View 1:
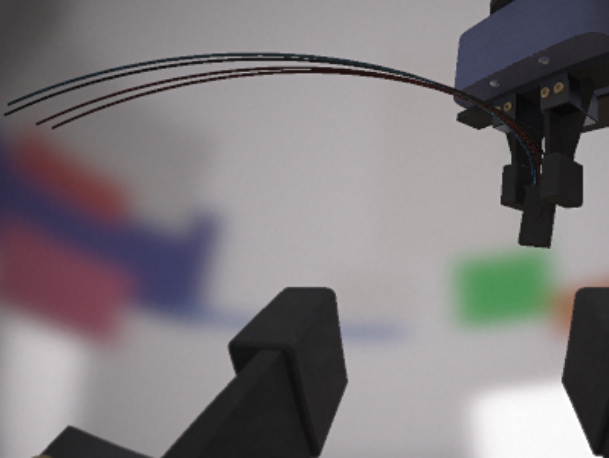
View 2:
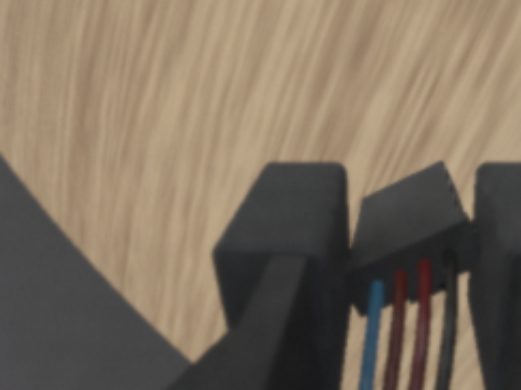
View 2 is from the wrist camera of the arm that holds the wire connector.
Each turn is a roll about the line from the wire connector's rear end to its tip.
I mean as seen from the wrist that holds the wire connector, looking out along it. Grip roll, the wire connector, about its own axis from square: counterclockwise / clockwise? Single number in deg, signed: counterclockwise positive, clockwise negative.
26.5
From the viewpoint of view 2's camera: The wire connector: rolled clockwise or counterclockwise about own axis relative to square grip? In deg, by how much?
26.5 degrees counterclockwise
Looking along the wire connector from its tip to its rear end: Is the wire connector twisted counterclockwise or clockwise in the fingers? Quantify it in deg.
26.5 degrees clockwise
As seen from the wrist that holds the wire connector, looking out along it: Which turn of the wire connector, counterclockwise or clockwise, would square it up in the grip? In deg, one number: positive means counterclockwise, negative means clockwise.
-26.5
